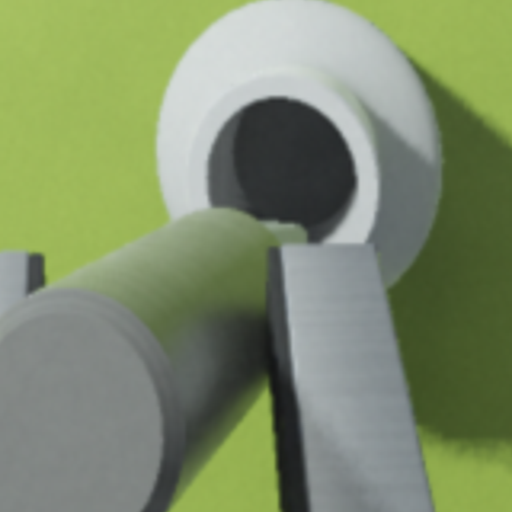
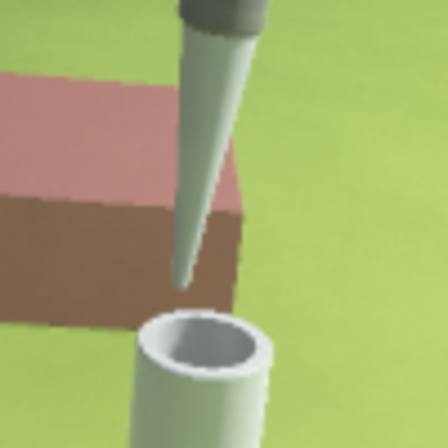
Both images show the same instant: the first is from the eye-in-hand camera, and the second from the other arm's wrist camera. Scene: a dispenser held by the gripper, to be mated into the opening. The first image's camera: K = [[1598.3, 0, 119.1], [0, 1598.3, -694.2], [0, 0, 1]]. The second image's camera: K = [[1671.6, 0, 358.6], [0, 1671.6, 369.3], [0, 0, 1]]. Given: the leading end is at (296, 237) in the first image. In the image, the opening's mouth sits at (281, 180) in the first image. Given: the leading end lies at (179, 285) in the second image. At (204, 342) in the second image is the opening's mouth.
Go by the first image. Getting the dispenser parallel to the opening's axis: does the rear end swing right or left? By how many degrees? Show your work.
Leading end at (296, 237)
50 mm back along its center line: (196, 320)
If it were straight, that would be at (271, 316)
The difference has a component of 75.4 px left
At about 13.92 px/mm, that's 75.4 / 13.92 = 5.4 mm
Its rear end leans asin(5.4 / 50) = 6° that way, so its leading end points right
Final answer: Right, 6°
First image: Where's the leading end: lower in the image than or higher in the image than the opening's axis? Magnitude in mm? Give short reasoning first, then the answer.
Leading end at (296, 237), opening at (281, 180)
Gap along the axis ≈ 8.7 mm
Pushed straight in, it lands at (299, 228)
Its miss has a component of 47.2 px down in the image
Scale that way ≈ 10.86 px/mm
Offset = 47.2 / 10.86 = 4.3 mm
Final answer: Lower, 4.3 mm
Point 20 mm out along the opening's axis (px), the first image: (272, 197)
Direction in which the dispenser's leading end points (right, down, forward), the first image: [0.24, 0.40, 0.89]
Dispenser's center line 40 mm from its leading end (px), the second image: (220, 26)
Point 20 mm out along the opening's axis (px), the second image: (217, 224)
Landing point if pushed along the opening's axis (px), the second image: (175, 336)
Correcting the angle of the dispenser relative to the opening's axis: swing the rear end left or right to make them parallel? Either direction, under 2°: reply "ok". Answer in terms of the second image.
Left
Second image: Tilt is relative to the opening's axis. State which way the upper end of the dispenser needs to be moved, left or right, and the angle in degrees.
Left, 3 degrees
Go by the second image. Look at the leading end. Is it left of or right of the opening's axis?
Left
